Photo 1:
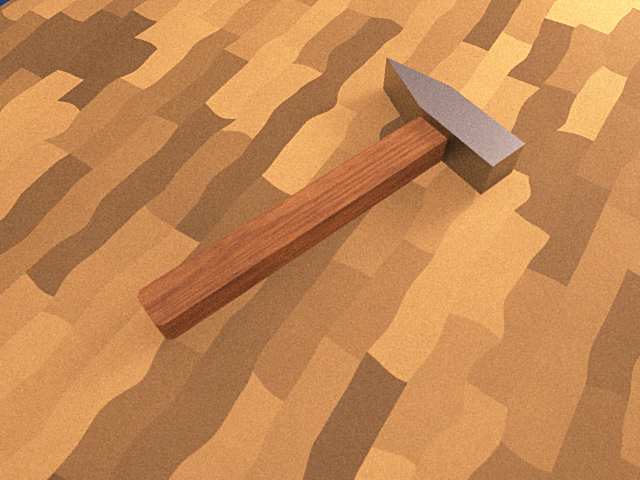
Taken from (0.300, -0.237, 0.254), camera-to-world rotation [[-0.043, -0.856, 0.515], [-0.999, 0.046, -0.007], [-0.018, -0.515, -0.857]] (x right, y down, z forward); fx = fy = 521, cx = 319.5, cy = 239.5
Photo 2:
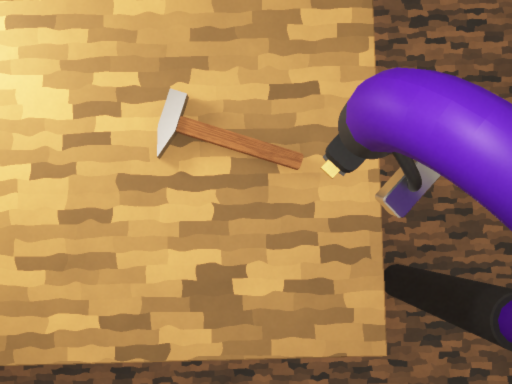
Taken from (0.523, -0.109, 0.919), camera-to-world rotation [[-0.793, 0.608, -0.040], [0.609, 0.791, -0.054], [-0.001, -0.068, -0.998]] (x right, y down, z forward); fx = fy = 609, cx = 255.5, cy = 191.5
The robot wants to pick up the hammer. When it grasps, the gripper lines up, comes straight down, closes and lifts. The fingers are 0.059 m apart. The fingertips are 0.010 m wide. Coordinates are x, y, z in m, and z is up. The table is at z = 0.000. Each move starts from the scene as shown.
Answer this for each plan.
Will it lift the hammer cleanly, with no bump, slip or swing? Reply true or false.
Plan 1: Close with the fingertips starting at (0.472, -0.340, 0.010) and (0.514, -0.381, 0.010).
false
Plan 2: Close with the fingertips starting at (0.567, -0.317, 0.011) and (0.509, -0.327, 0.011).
false
